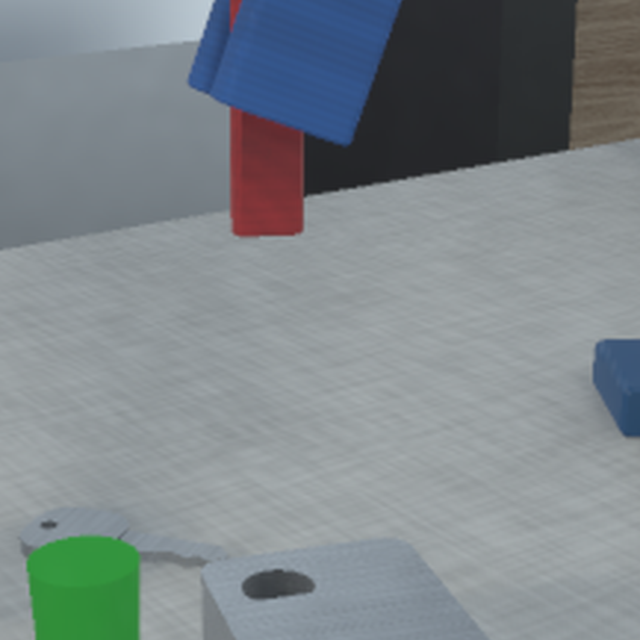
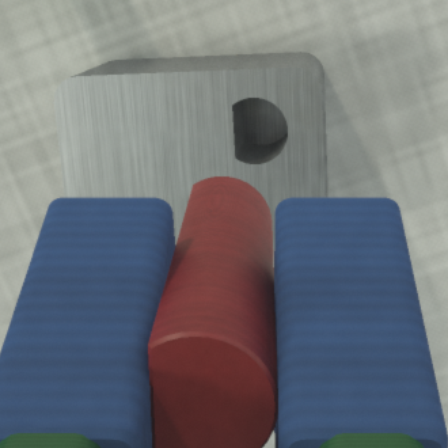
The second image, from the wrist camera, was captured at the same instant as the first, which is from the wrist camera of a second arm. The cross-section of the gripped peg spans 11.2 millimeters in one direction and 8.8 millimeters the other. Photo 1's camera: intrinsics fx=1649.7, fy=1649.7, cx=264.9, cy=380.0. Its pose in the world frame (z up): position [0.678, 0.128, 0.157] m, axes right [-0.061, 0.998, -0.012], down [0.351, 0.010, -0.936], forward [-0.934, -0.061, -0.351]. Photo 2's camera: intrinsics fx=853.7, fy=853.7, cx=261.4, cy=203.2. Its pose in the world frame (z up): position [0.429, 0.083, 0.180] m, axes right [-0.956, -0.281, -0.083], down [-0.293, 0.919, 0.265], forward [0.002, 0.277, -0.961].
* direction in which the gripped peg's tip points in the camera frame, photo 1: [0.00, 0.96, 0.27]
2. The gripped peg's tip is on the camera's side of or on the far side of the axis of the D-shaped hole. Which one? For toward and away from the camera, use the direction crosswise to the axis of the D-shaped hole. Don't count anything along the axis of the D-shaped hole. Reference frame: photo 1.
far side
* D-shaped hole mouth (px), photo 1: (278, 586)
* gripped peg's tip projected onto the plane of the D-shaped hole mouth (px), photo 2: (265, 127)
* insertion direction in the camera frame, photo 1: [0.01, 0.94, 0.35]
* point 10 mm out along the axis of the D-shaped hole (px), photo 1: (277, 532)
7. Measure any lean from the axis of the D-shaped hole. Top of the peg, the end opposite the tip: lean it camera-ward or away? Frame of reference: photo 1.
Camera-ward
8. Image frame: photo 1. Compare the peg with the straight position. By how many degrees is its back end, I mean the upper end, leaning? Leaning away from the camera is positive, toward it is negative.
+5°
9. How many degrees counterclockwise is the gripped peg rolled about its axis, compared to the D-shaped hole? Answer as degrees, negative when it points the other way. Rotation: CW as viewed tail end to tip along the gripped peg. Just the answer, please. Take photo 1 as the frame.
-3
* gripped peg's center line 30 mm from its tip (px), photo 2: (205, 344)
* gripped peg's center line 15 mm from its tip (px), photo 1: (267, 135)
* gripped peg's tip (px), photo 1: (267, 232)
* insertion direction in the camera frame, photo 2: [0.08, -0.26, 0.96]
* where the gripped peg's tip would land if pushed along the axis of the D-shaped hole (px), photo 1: (271, 581)
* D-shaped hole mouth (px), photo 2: (254, 131)
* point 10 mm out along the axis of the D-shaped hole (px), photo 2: (248, 142)
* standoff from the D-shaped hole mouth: 0.0601 m
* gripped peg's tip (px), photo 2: (222, 223)
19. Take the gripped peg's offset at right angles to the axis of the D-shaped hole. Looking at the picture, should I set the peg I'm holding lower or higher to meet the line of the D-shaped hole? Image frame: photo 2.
lower
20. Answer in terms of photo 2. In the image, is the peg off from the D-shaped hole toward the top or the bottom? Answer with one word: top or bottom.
top
